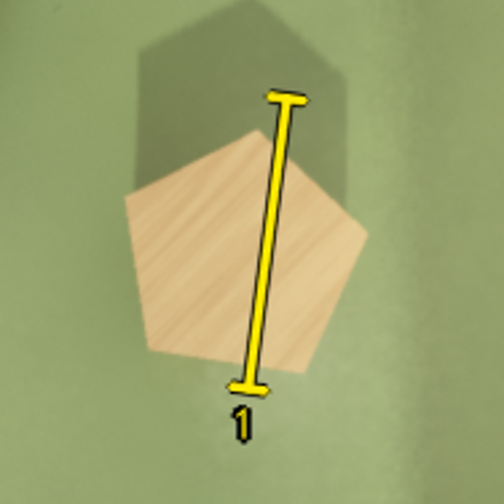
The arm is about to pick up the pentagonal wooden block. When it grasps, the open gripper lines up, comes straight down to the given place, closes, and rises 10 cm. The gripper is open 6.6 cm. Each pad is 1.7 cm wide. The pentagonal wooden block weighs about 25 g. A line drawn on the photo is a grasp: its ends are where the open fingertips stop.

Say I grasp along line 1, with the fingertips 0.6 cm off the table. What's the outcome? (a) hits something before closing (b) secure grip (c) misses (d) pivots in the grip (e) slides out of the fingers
b
